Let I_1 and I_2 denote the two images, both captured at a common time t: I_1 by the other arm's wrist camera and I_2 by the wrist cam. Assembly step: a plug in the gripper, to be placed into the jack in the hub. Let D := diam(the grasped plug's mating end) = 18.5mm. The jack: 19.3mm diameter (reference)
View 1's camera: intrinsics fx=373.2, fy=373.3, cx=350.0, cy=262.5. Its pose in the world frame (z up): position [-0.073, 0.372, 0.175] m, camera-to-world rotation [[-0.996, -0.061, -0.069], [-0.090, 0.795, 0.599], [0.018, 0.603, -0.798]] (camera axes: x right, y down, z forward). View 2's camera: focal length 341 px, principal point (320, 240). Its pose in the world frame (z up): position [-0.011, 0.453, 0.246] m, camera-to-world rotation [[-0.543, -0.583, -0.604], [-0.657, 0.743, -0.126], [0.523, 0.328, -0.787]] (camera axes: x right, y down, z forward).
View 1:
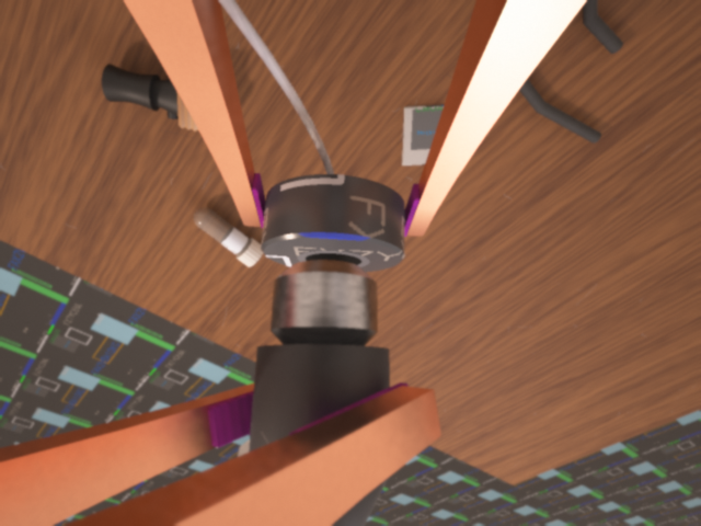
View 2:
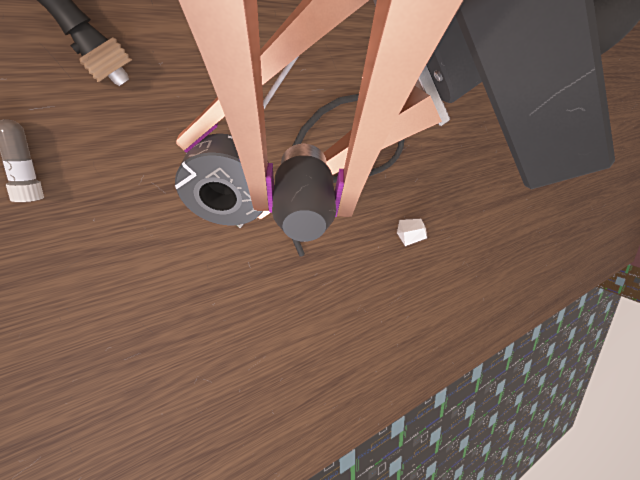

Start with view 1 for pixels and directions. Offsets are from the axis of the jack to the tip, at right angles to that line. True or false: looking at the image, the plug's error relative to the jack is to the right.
False
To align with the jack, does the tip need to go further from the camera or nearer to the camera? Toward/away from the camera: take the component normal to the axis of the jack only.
further
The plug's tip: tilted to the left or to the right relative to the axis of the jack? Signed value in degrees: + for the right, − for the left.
-2
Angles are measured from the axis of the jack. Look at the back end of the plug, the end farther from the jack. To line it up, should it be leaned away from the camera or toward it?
Away
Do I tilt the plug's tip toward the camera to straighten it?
Yes.
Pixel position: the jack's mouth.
(333, 260)
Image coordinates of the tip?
(326, 269)
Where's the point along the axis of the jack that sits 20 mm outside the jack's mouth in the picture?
(330, 319)
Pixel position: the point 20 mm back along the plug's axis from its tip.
(322, 385)
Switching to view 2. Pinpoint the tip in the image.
(303, 160)
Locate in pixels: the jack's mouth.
(218, 196)
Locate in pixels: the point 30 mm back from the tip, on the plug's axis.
(304, 207)
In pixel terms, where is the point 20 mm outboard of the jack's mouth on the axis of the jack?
(209, 223)
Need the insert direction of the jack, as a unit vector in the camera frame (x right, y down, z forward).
[0.01, -0.72, 0.69]
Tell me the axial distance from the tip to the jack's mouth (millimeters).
16 mm
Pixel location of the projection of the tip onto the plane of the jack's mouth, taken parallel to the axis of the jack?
(305, 139)
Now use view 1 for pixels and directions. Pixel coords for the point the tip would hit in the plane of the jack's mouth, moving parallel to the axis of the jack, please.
(331, 188)
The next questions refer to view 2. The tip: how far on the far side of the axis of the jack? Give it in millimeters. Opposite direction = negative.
-45
